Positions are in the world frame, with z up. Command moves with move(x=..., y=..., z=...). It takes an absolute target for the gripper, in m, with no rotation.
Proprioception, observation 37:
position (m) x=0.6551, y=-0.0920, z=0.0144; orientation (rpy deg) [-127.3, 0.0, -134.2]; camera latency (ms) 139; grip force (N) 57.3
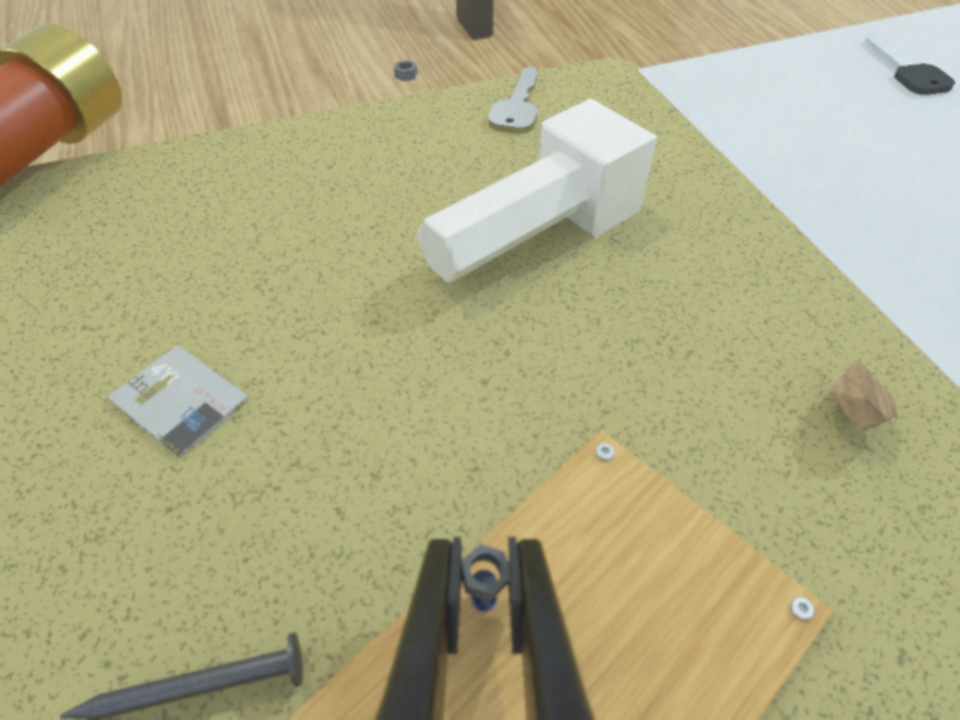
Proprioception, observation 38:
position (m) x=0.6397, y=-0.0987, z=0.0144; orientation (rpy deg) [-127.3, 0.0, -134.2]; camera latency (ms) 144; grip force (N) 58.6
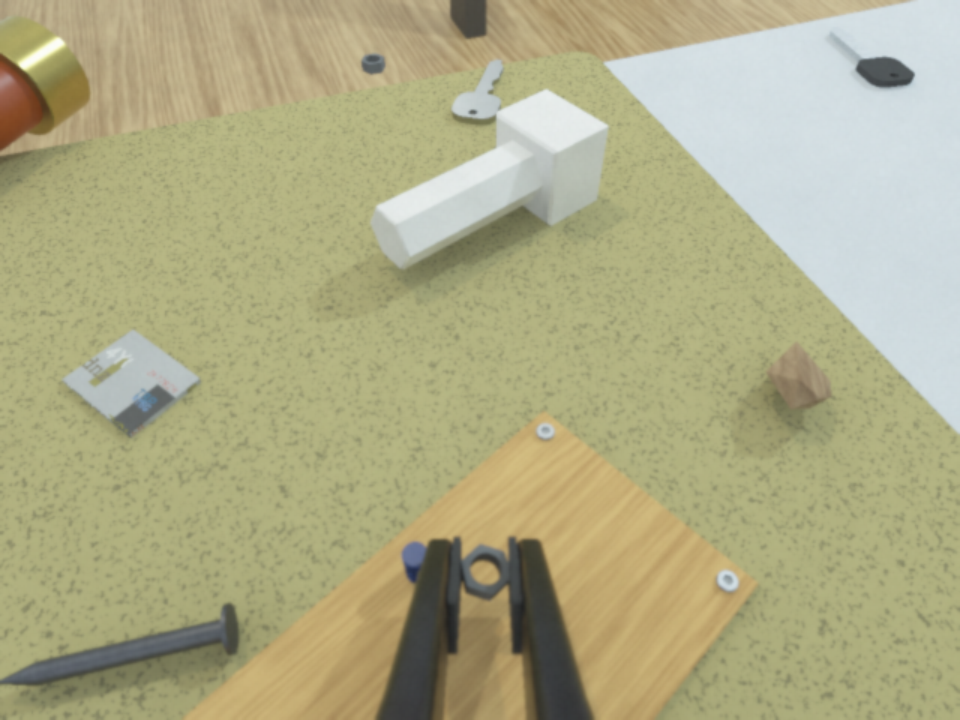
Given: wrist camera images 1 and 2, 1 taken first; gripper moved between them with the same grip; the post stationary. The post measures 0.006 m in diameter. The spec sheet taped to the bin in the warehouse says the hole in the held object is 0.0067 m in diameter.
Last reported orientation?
[-127.3, 0.0, -134.2]
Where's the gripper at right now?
x=0.6397, y=-0.0987, z=0.0144
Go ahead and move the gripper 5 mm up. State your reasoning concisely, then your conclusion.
Now at x=0.6397, y=-0.0987, z=0.0144
Move by x=0.0000, y=0.0000, z=0.0050
x: 0.6397 + 0.0000 = 0.6397
y: -0.0987 + 0.0000 = -0.0987
z: 0.0144 + 0.0050 = 0.0194
Answer: move(x=0.6397, y=-0.0987, z=0.0194)
